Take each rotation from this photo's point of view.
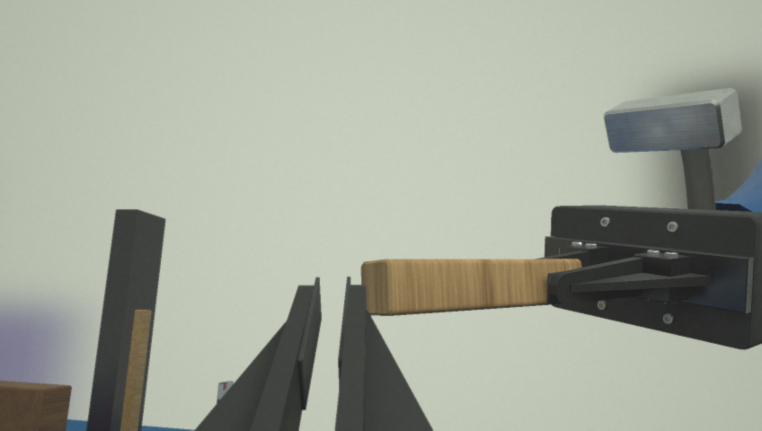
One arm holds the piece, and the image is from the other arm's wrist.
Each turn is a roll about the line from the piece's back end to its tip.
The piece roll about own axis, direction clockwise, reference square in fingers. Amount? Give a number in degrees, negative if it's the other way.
-11

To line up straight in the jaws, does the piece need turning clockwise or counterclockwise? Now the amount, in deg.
11 deg clockwise
